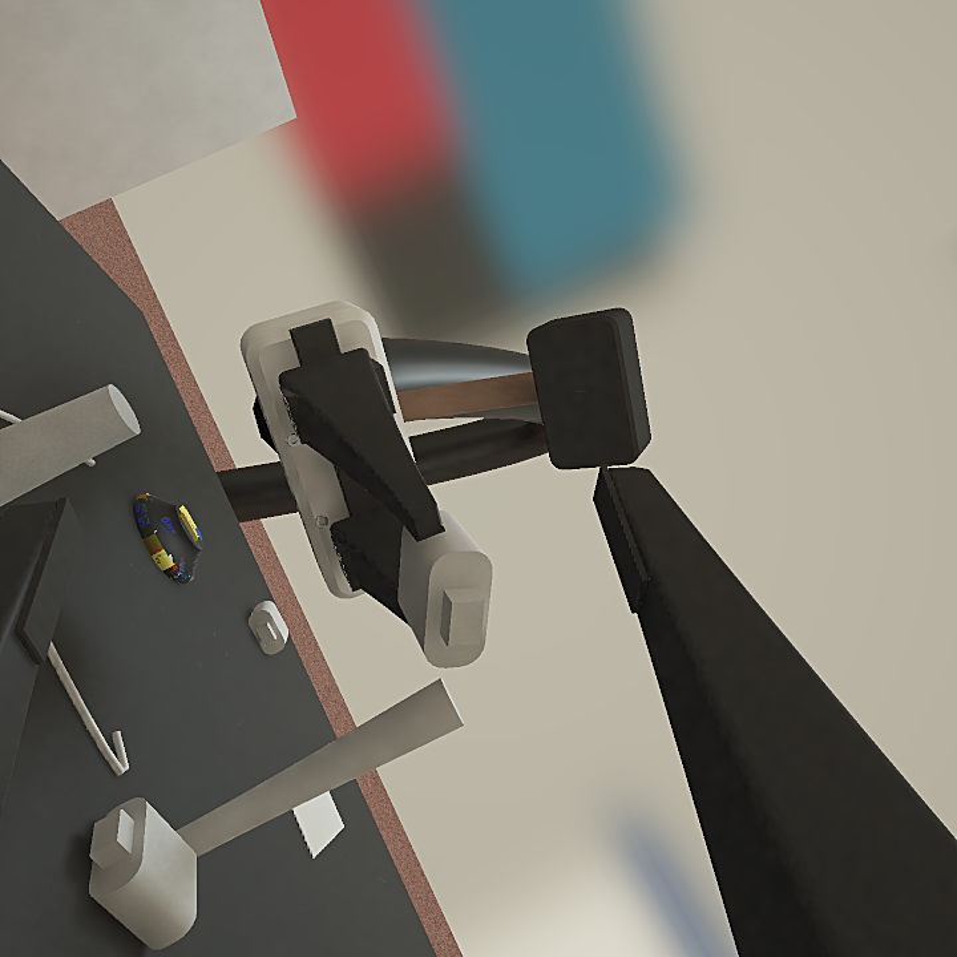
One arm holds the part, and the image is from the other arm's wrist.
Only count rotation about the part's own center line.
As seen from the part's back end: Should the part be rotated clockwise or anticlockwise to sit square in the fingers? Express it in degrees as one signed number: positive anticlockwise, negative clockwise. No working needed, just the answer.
-19
